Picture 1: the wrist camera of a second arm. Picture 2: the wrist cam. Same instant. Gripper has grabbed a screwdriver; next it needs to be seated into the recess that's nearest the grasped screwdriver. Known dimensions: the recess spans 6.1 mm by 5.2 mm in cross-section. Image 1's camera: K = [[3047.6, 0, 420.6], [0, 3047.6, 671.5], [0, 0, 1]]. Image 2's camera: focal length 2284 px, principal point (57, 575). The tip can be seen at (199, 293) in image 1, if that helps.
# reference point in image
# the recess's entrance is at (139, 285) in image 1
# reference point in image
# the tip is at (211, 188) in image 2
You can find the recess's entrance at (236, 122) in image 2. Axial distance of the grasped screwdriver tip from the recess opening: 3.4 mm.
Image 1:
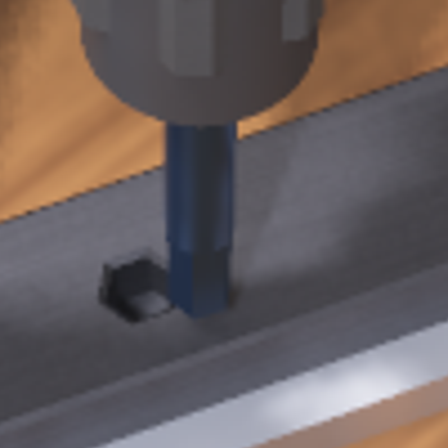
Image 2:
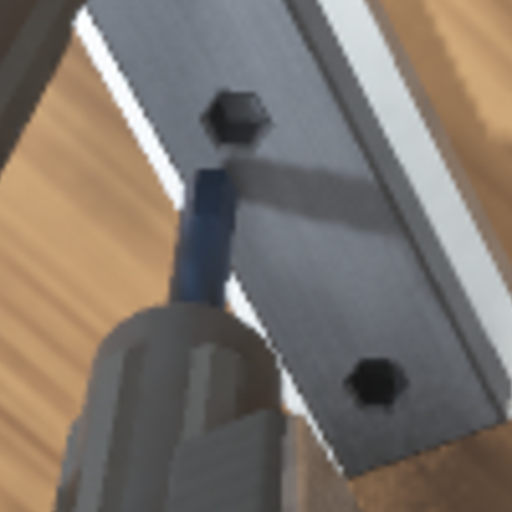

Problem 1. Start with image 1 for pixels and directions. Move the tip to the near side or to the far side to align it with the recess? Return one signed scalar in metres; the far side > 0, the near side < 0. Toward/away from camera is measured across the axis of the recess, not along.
+0.0036

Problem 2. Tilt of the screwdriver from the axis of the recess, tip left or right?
Left

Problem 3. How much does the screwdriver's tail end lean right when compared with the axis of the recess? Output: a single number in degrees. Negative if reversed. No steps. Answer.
+5

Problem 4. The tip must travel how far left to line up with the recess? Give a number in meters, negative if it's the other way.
+0.0047

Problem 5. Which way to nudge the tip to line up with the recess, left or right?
Left

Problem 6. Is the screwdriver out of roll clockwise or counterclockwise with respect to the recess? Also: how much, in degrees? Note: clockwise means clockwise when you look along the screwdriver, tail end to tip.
0°

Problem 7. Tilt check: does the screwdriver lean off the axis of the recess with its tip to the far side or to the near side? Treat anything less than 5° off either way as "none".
none

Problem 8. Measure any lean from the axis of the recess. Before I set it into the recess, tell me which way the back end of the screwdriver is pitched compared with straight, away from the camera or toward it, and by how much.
Away from the camera by 3°
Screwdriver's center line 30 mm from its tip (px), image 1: (199, 70)
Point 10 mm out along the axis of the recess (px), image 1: (126, 225)
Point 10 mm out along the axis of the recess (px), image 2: (221, 164)
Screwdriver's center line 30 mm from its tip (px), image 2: (190, 354)
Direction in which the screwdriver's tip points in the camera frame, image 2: [0.11, -0.62, 0.78]
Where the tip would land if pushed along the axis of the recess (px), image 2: (216, 174)
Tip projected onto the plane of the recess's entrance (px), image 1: (203, 312)

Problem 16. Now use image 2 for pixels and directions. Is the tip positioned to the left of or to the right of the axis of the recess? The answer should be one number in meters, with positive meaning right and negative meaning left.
-0.0002
